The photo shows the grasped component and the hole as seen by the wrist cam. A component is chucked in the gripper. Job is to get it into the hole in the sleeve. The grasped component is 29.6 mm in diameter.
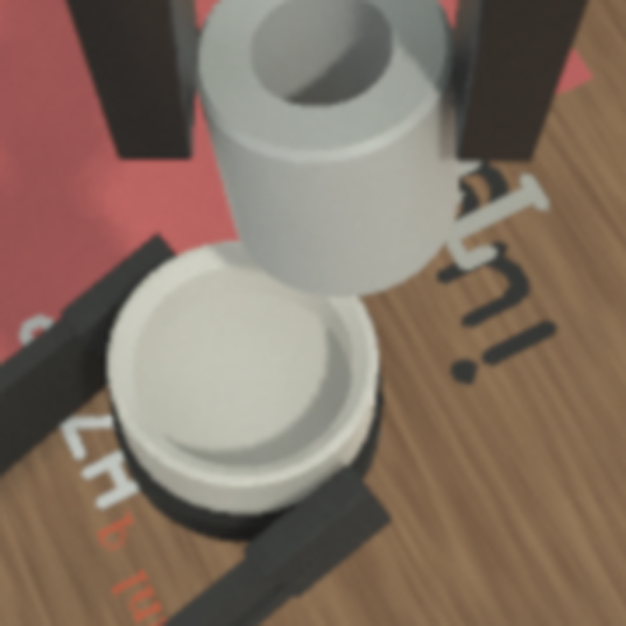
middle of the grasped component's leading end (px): (344, 198)
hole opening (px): (242, 357)
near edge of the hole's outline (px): (244, 461)
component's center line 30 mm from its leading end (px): (322, 53)
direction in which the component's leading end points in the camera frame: [0.12, 0.44, 0.89]
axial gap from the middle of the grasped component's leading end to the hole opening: 18.7 mm
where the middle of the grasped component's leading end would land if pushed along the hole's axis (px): (342, 265)

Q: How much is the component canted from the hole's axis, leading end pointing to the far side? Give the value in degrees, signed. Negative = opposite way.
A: -2.6

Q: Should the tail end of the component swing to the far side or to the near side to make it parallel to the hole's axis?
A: near side

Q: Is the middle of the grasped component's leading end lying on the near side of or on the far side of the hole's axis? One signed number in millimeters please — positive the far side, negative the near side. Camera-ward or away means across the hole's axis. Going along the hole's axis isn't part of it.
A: 13.9

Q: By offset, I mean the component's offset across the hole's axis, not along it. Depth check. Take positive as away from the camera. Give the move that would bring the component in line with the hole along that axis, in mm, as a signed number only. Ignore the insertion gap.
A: -13.9

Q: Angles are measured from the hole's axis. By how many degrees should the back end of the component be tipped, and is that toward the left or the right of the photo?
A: 5.7°, toward the right.
